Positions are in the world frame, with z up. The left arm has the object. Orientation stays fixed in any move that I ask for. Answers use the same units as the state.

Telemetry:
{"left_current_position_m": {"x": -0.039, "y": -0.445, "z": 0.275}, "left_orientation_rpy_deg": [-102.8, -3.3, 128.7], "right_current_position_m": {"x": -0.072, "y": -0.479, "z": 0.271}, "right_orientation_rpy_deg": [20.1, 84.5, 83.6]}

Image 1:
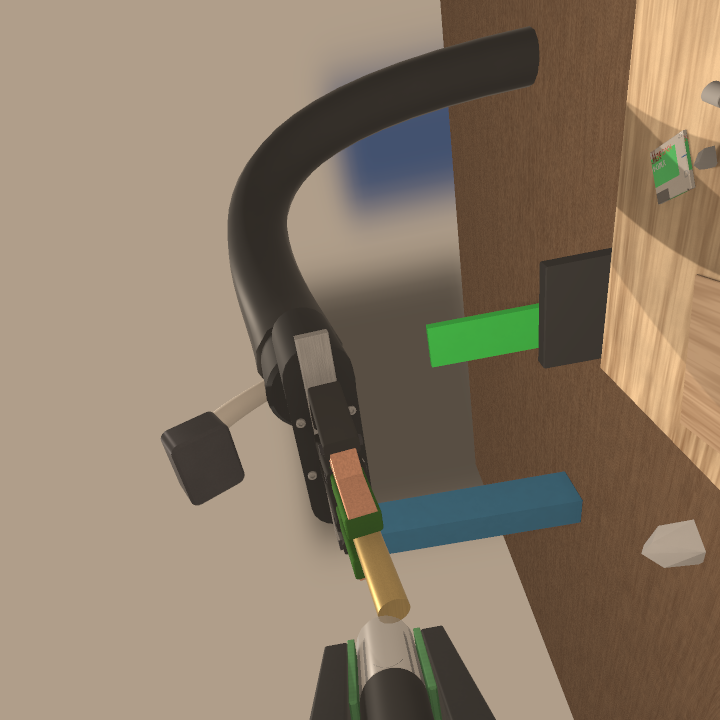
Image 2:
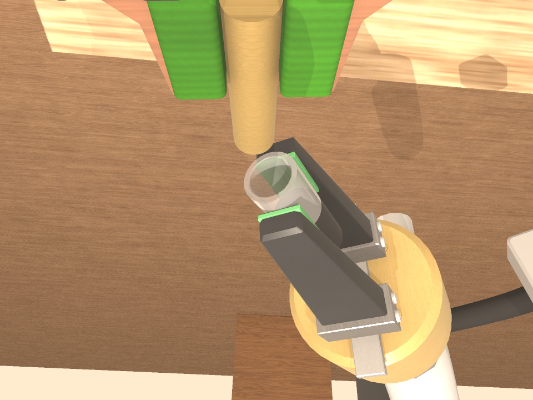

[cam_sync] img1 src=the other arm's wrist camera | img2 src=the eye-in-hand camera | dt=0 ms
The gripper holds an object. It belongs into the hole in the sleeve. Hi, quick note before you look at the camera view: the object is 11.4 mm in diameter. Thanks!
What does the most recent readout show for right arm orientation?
[20.1, 84.5, 83.6]

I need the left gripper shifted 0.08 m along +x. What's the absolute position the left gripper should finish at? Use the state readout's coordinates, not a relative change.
{"x": 0.041, "y": -0.445, "z": 0.275}
